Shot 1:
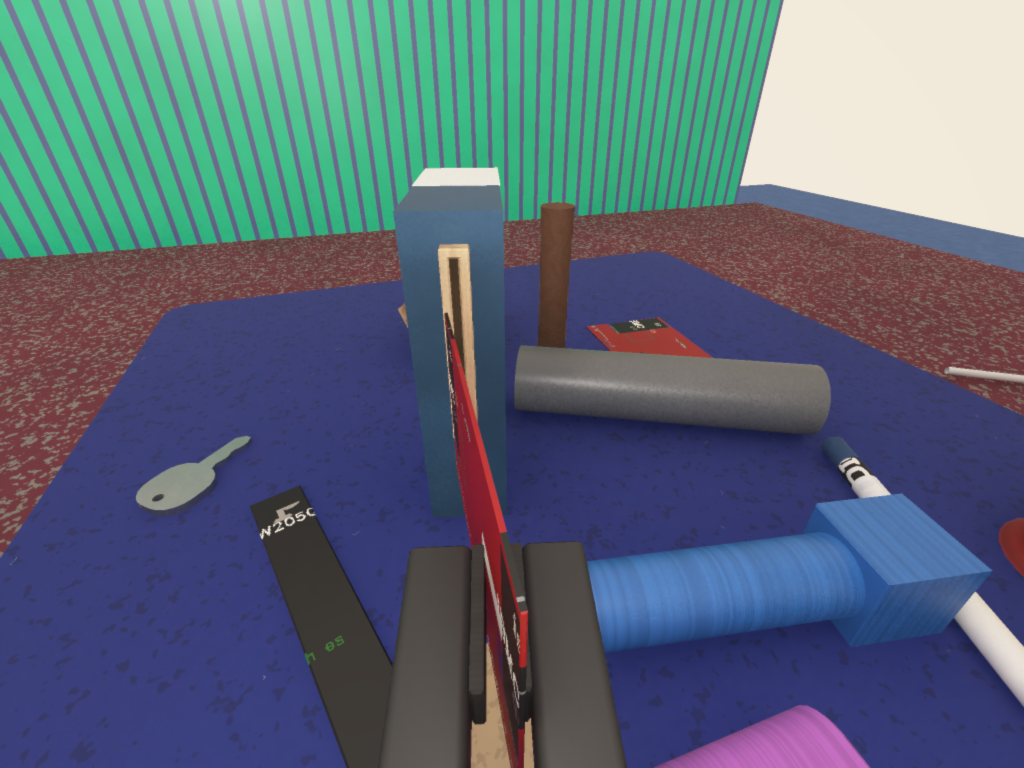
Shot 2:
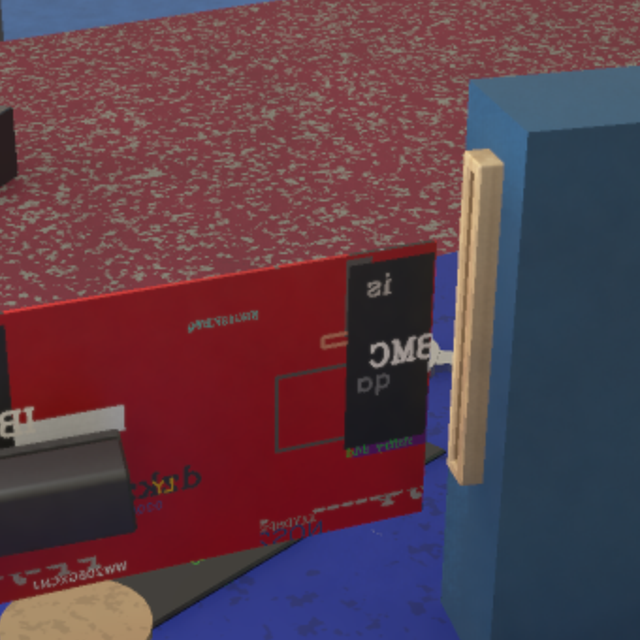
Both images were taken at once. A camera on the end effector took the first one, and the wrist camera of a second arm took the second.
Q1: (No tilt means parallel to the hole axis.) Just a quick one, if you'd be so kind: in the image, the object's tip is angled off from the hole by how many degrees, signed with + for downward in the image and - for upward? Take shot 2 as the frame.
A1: -4°
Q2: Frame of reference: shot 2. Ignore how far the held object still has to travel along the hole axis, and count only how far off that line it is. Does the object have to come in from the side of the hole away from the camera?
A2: Yes
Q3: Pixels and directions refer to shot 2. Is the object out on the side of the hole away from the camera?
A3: Yes
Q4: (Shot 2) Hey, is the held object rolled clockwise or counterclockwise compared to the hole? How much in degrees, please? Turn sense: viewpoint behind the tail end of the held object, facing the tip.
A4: 0 degrees
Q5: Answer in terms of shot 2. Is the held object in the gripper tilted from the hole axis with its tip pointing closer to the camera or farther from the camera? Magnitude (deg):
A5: farther, 9 degrees
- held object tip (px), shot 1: (452, 399)
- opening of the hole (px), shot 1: (460, 355)
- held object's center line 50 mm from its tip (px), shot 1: (480, 531)
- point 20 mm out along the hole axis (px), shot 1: (456, 393)
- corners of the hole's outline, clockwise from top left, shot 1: (448, 259), (459, 258), (469, 433), (461, 433)
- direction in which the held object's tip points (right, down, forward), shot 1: [-0.22, -0.51, 0.83]
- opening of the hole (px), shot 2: (461, 325)
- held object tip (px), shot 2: (428, 381)
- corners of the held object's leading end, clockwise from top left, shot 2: (434, 246), (437, 248), (422, 505), (420, 502)
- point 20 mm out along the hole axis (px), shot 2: (348, 337)
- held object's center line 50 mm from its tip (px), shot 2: (159, 433)
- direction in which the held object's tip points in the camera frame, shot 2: [0.95, -0.17, 0.27]
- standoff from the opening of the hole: 4.5 mm
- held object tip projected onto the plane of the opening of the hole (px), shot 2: (453, 378)
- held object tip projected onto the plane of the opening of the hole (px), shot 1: (453, 390)
